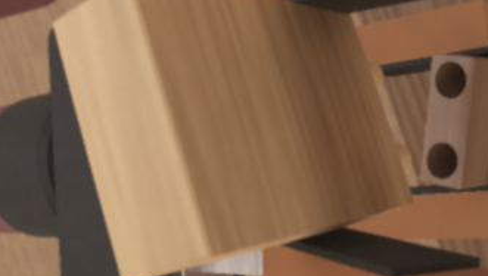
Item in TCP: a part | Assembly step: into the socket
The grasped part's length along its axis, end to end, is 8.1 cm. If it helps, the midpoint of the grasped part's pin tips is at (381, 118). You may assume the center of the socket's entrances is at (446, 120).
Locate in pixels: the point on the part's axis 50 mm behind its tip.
(251, 124)

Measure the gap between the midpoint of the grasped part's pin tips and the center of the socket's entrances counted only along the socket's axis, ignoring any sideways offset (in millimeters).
24.7 mm

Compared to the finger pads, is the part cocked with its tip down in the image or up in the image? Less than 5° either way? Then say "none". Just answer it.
none

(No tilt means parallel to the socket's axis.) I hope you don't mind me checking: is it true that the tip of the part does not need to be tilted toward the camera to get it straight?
No

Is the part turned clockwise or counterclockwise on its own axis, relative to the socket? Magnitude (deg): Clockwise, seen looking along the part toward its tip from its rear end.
counterclockwise, 27°

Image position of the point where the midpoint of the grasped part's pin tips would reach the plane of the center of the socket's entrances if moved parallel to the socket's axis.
(439, 117)

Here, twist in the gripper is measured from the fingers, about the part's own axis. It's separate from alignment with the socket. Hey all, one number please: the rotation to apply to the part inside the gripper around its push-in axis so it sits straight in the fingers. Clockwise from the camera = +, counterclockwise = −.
20°

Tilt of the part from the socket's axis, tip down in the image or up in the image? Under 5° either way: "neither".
neither

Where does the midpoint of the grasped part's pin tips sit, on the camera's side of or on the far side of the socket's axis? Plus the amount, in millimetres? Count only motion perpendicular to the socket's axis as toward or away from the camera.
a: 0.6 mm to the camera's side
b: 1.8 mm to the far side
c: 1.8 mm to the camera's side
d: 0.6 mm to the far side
b

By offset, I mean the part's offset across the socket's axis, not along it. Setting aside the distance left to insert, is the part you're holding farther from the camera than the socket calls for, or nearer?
Farther

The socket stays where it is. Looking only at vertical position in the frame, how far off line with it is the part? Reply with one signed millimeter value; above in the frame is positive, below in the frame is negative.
+0.7 mm

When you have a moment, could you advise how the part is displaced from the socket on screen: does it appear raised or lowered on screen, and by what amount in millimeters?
Raised, 0.7 mm

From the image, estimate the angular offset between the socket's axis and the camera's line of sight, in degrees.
30°

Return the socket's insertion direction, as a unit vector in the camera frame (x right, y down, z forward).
[0.79, 0.00, 0.61]

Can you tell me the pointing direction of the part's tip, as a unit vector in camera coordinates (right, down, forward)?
[0.68, -0.01, 0.74]

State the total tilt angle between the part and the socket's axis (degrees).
10°

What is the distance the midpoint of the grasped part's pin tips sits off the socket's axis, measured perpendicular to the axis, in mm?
1.9 mm
